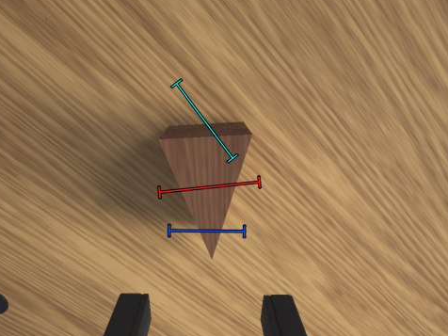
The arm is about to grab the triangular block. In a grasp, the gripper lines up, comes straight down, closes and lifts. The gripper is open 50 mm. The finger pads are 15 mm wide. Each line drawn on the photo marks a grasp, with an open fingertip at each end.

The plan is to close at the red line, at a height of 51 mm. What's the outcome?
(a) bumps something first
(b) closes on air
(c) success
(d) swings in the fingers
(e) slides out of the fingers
b
